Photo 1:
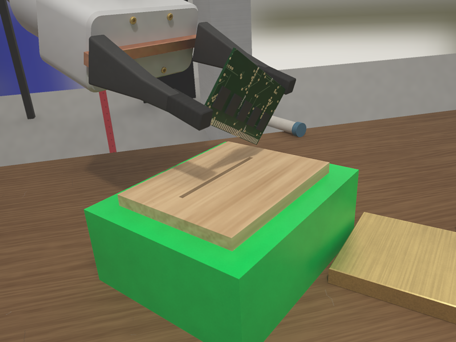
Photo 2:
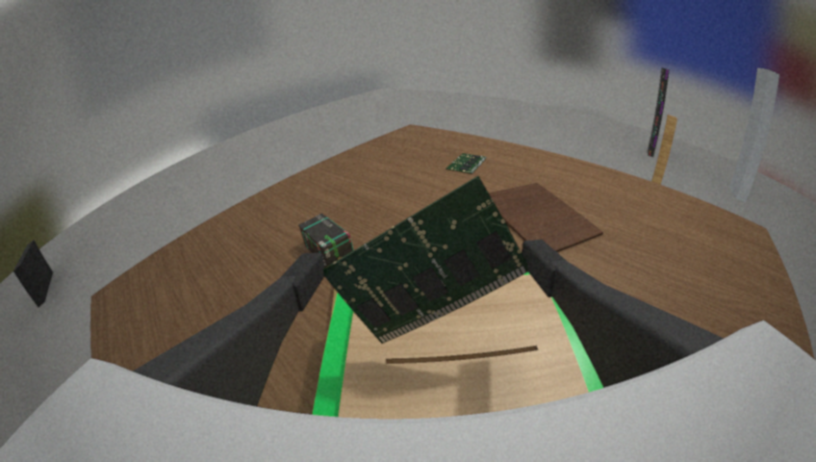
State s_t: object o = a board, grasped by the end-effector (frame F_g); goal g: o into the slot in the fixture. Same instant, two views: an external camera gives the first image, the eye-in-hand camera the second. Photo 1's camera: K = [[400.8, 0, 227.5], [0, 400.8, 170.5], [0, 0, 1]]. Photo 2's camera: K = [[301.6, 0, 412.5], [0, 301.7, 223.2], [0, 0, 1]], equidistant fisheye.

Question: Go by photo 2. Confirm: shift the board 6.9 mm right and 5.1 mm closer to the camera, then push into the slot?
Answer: Not yet. Swing the board's tail end 32.0° right and 11.5° closer to the camera, pivoting on its bottom. Then make that move, and guide it straight in.
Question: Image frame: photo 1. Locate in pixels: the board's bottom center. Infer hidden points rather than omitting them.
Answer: [230, 133]
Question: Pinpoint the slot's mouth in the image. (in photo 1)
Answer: [219, 175]
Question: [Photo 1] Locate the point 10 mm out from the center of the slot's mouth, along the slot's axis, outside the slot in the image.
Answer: [218, 161]
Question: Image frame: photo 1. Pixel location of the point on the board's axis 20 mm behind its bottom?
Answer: [245, 105]
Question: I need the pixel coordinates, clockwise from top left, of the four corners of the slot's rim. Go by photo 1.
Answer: [178, 196], [249, 156], [253, 157], [182, 198]
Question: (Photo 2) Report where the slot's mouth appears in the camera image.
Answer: [463, 357]
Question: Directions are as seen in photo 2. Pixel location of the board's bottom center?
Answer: [452, 311]
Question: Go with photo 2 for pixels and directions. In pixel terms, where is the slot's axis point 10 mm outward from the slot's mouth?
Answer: [465, 346]
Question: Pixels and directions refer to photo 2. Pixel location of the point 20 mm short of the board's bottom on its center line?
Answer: [426, 275]
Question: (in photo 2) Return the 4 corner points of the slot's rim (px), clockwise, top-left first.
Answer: [385, 358], [536, 345], [538, 350], [385, 364]
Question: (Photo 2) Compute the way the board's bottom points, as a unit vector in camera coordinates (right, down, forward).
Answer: [0.55, 0.80, 0.24]
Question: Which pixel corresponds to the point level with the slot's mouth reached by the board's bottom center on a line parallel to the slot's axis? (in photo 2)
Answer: [450, 347]
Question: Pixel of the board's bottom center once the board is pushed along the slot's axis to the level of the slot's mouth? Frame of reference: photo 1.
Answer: [232, 174]
